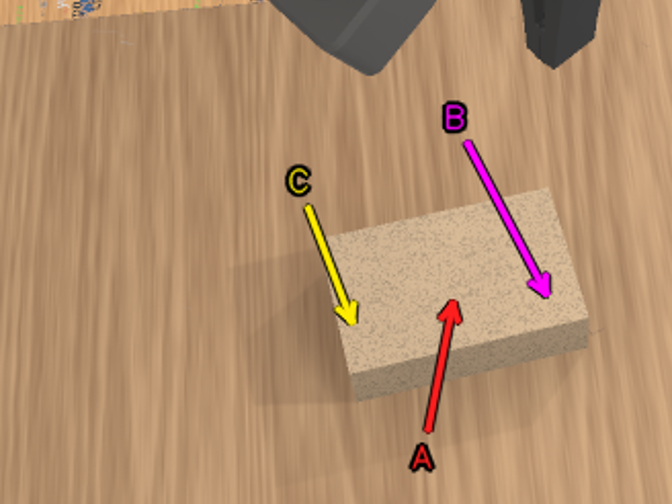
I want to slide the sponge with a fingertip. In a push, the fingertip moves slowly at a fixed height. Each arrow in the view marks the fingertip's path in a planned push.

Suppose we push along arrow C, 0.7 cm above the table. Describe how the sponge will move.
It slides, and turns counterclockwise by about 25° (seen from above).
